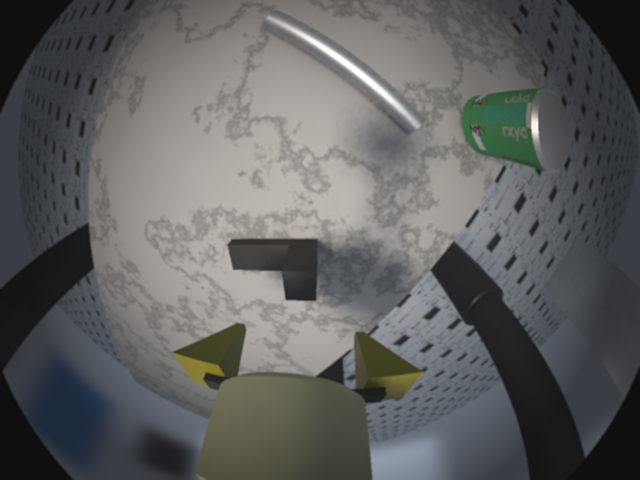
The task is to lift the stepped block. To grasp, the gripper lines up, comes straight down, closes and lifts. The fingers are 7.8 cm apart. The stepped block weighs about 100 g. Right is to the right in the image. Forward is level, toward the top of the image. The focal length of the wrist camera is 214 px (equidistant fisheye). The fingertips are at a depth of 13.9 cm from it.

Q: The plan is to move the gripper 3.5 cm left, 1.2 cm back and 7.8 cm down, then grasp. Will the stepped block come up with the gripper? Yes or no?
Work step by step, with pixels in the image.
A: Open fingertips: [237, 275] and [310, 281]
Their height above the table: 4.8 cm
Way in: a finger hits the stepped block at [309, 291].
Answer: No
